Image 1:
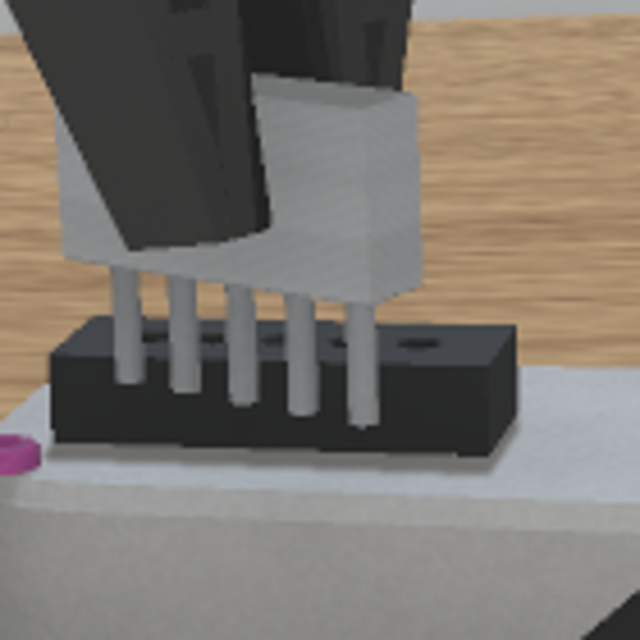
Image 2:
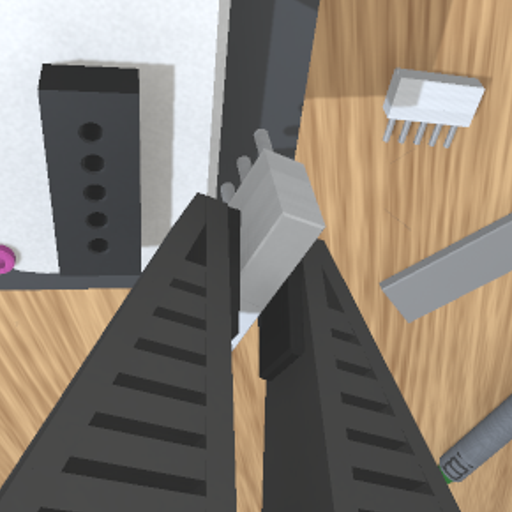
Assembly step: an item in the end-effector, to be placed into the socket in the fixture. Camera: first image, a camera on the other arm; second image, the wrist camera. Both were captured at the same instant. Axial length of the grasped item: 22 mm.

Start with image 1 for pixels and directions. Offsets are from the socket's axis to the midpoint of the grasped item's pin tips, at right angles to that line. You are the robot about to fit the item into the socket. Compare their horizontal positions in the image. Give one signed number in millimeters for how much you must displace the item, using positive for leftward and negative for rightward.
-2.9 mm
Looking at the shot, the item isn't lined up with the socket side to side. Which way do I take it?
Right
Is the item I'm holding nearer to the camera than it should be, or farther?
It's nearer than it should be.
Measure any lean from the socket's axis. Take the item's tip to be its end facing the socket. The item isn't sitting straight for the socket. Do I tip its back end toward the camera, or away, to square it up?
Away
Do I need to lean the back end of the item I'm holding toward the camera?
No.
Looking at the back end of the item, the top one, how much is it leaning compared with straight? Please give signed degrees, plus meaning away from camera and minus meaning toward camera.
-2°
